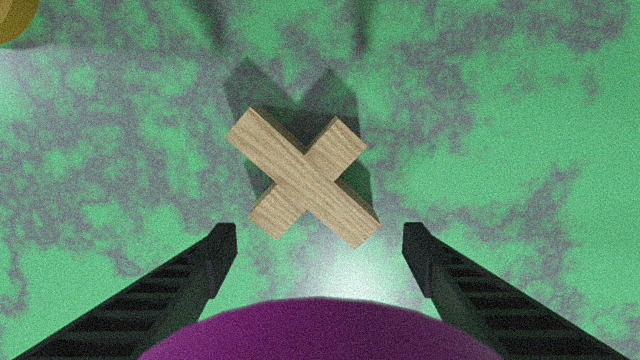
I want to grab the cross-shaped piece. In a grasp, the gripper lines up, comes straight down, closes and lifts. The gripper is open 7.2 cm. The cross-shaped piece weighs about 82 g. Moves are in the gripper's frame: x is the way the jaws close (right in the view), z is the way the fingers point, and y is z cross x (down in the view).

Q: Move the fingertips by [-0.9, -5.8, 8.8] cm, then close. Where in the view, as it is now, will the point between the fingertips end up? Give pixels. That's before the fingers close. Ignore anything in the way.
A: [306, 97]

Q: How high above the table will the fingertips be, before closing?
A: 0.9 cm

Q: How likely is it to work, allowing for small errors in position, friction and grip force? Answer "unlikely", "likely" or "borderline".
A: unlikely

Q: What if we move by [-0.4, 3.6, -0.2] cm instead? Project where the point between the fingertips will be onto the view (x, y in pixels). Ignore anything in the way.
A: [311, 311]

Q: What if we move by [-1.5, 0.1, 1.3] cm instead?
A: [287, 229]
